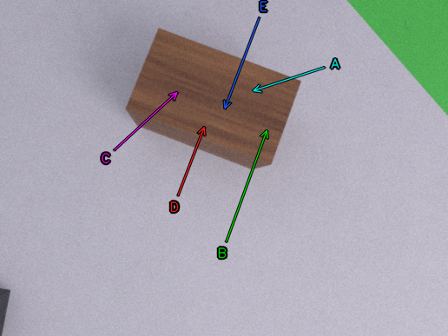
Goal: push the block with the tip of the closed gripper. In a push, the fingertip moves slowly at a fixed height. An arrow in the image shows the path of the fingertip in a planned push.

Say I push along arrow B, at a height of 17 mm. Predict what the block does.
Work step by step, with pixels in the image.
The push goes from (226, 241) to (266, 130).
In the image, it goes mostly up.
The center of mass is at (210, 105).
The push's line passes right of the center of mass.
Pushing up, right of the center of mass, turns it counterclockwise.
Answer: It slides, and turns counterclockwise by about 35° (seen from above).
